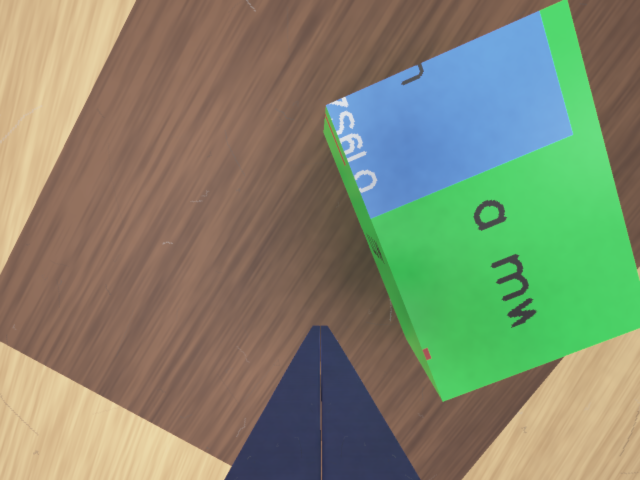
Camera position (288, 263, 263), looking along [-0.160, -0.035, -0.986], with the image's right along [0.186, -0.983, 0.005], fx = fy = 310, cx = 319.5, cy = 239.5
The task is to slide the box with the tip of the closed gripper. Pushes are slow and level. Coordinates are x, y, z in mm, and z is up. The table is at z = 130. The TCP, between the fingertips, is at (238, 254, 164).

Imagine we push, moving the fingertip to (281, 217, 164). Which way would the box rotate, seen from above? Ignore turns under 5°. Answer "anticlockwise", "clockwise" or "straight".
straight
